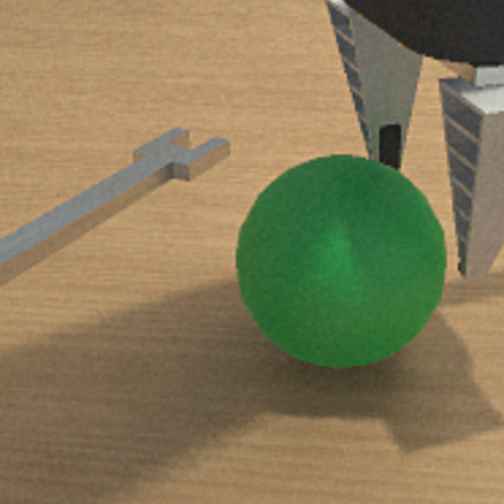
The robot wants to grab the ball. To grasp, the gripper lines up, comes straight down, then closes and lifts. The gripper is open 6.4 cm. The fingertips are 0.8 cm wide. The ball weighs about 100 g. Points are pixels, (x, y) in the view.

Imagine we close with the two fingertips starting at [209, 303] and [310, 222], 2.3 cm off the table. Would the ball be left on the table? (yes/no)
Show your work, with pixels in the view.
Way in: clear.
The fingers overlap it by 2.9 cm from their tips.
They meet a corner or a slope.
That's too steep for friction to hold.
Answer: yes
